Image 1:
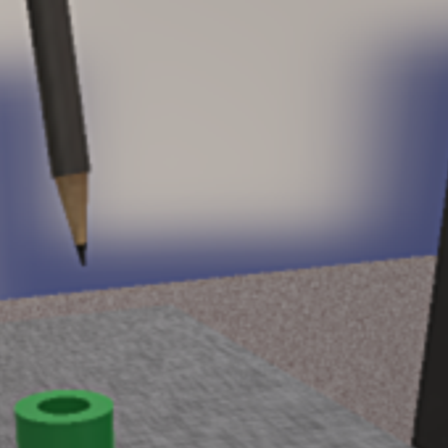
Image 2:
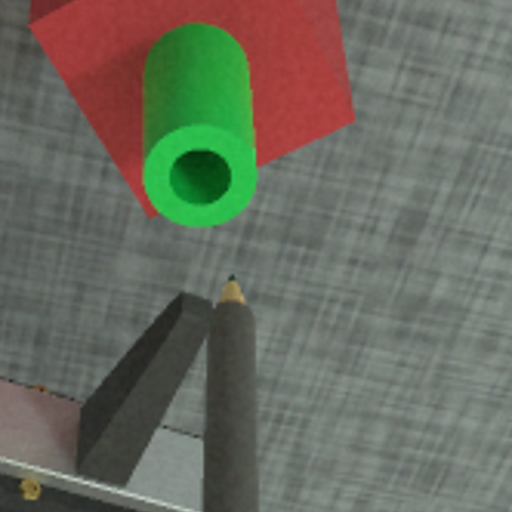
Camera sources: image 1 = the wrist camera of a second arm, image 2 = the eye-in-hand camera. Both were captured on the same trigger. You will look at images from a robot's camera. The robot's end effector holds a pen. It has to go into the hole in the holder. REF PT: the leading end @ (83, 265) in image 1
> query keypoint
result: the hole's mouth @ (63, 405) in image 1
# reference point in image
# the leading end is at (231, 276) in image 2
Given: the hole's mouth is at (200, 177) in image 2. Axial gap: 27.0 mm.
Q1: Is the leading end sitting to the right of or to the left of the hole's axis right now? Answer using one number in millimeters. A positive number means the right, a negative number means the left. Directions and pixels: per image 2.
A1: 4.5

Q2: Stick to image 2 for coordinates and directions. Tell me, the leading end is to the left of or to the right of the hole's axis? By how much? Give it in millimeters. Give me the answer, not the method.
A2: right, 4.5 mm

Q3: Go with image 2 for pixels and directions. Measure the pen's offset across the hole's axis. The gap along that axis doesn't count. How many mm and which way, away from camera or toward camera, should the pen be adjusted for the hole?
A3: 1.3 mm toward the camera.

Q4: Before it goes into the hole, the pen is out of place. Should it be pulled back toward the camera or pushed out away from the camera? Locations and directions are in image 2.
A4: Pulled back

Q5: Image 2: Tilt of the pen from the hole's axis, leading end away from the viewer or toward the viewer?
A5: away

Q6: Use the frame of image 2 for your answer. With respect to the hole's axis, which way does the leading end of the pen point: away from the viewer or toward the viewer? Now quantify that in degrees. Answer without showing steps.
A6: away, 10°
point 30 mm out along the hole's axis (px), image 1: (58, 251)
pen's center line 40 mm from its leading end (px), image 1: (51, 33)
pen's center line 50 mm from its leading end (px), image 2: (230, 437)
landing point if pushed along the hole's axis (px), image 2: (226, 183)
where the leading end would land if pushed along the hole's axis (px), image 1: (86, 402)

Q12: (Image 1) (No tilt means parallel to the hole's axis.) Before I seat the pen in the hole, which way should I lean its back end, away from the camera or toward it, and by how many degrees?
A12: Toward the camera, by 8 degrees.

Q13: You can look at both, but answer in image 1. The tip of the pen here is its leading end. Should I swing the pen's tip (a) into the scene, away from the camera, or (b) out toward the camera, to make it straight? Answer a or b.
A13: a
